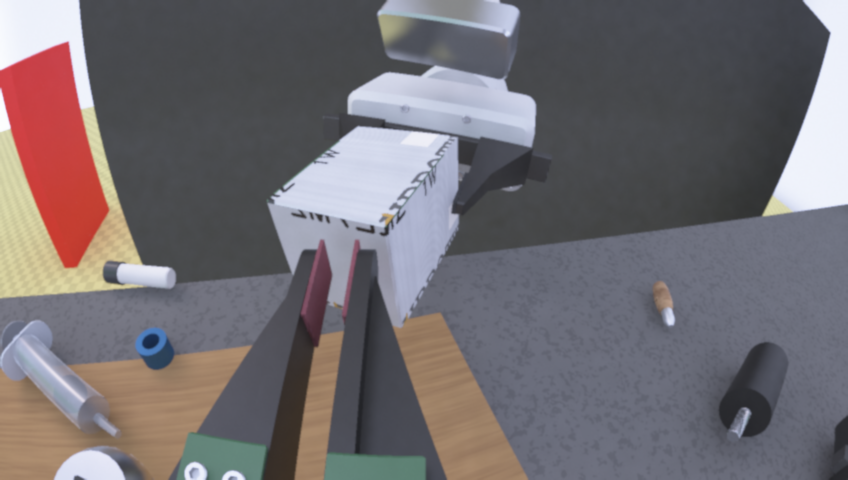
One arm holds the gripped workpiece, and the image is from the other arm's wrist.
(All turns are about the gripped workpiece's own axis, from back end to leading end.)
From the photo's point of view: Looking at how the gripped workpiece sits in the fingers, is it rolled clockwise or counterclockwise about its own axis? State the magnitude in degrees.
Counterclockwise, 7°
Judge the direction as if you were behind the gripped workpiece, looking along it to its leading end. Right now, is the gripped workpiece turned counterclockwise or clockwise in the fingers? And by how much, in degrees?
Clockwise, 7°
